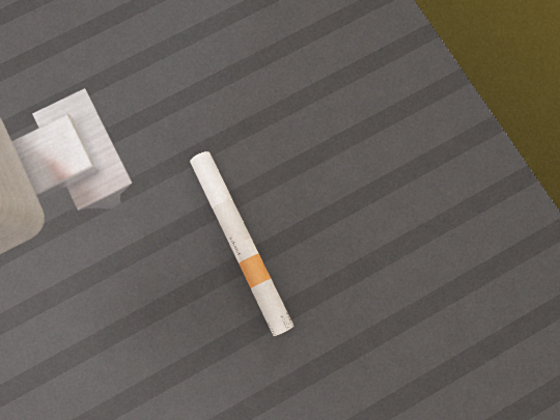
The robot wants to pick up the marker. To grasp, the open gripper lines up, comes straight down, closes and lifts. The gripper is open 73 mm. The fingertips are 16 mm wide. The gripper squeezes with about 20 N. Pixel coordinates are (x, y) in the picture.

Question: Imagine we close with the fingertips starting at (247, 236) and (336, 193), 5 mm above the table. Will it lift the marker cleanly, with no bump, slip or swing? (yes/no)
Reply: no
